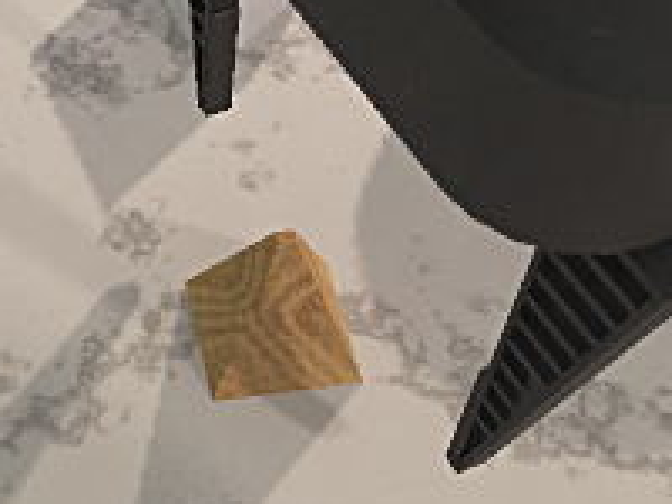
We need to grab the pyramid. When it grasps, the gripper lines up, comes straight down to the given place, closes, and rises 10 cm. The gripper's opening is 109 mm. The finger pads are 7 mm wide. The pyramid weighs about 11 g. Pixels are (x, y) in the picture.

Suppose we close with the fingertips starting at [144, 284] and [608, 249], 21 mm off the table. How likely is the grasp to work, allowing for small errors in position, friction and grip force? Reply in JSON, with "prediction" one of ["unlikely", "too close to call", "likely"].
{"prediction": "likely"}
